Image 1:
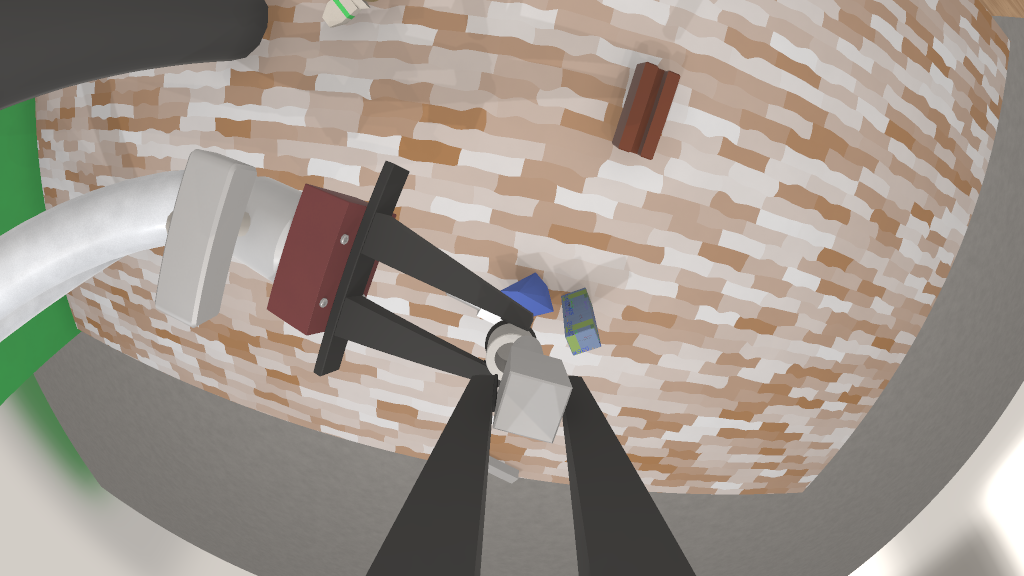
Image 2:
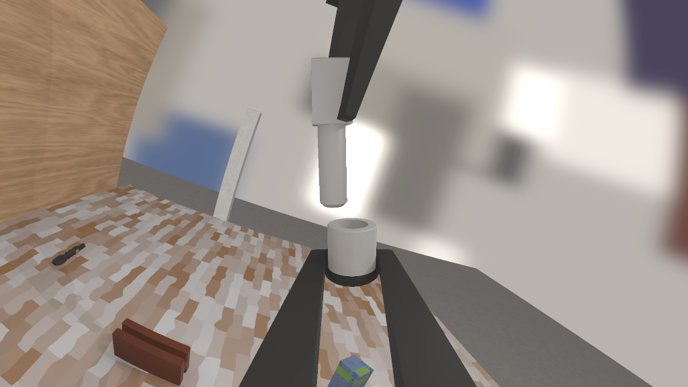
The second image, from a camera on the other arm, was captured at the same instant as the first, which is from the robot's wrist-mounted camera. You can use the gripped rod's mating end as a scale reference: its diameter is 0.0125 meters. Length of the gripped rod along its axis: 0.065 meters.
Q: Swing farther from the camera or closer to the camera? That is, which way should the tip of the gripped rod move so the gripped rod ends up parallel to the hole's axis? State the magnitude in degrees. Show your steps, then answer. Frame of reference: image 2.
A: If it were straight, the gripped rod would be seen about 78° from end-on
It's seen about 76° from end-on
Its back end leans 78 - 76 = 2° closer to the camera, so its tip points farther from the camera
Answer: 2 degrees closer

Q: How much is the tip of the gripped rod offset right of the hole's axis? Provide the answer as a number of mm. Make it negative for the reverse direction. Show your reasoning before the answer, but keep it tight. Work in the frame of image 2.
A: Tip at [333, 205], hole at [352, 224]
Gap along the axis ≈ 8.0 mm
Pushed straight in, it lands at [333, 222]
Its miss has a component of 18.3 px left
Scale that way ≈ 2.18 px/mm
Offset = 18.3 / 2.18 = 8.4 mm
Answer: -8.4

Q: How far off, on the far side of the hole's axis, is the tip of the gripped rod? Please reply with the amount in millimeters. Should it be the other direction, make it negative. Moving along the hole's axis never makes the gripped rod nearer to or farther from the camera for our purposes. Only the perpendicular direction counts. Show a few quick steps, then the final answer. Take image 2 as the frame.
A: Image 2: tip at [333, 205], hole at [352, 224]
Image 1: tip at [526, 349], hole at [511, 358]
Let g be the gap along the axis, d the offset away from image 2's camera, and s the offset to the right in image 2
s ≈ -8.4 mm
In image 2 it looks 8.5 mm out along the axis: 0.96 g + 0.27 d + 0.01 s = 8.5
In image 1 it looks 6.3 mm across the axis (right is positive): 0.91 d - 0.4 s = 6.3
Solving: g = 8.0 mm, d = 3.2 mm
Answer: 3.2

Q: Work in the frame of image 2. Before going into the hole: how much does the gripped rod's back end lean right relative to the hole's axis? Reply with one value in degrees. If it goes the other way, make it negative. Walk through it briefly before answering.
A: Tip at [333, 205]
50 mm back along its center line: [330, 94]
If it were straight, that would be at [333, 95]
The difference has a component of 2.6 px left
At about 2.25 px/mm, that's 2.6 / 2.25 = 1.2 mm
Its back end leans asin(1.2 / 50) = 1° that way, so its tip points right
Answer: -1

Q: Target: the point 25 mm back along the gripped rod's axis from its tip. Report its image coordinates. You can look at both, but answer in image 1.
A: [528, 366]

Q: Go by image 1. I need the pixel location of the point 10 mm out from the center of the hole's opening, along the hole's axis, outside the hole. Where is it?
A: [511, 366]

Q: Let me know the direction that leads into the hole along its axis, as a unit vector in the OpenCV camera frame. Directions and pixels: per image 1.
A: [-0.01, -0.13, 0.99]

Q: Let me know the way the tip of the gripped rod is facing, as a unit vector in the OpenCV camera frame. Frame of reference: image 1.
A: [0.01, -0.10, 1.00]

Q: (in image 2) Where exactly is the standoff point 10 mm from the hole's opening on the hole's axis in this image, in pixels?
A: [352, 202]

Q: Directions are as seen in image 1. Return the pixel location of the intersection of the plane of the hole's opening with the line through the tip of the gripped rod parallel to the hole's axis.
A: [525, 344]
